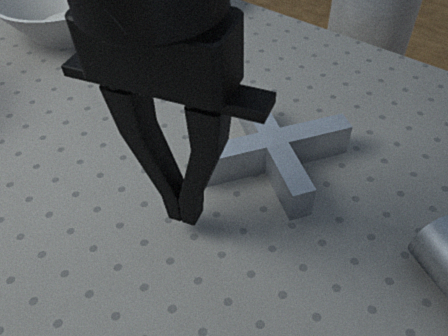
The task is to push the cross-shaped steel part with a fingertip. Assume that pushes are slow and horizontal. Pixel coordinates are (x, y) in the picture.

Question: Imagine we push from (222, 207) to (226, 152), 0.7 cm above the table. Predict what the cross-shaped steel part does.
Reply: It slides, and turns clockwise by about 30° (seen from above).
